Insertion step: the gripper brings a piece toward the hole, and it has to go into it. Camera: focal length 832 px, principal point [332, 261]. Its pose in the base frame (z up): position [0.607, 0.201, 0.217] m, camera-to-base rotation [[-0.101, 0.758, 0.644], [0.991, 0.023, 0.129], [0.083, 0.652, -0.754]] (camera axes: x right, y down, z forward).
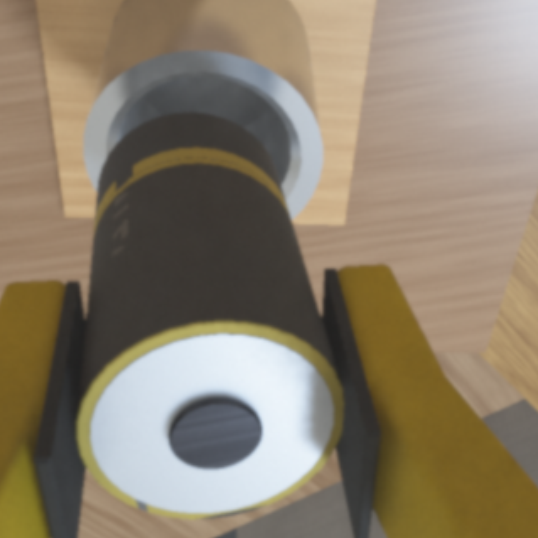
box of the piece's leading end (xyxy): [97, 111, 279, 270]

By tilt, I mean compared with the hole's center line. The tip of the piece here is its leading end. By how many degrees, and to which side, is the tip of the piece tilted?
5° to the left

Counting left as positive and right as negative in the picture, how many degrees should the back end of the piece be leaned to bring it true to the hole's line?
5°
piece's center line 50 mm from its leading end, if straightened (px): [173, 409]
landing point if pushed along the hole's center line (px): [194, 142]
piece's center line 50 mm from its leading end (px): [209, 372]

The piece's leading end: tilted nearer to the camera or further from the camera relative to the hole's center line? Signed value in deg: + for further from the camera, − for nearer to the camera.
+8

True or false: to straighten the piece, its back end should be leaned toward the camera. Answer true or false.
false
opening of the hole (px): [205, 159]

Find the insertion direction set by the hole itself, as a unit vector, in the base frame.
[0.00, 0.00, -1.00]

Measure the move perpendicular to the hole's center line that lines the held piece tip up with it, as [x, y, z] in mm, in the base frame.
[4.0, 2.1, 0.0]

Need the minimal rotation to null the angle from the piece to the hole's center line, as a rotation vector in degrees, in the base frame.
[6, 8, 0]

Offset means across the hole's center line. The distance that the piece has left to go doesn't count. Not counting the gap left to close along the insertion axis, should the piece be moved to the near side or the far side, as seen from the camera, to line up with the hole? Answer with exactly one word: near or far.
far

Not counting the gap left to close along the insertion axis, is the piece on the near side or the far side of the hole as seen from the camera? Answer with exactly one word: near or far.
near
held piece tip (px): [190, 195]

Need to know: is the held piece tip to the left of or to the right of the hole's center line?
left

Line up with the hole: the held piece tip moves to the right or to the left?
right
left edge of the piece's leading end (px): [97, 191]

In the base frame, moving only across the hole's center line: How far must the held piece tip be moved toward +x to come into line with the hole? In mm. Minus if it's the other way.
+4
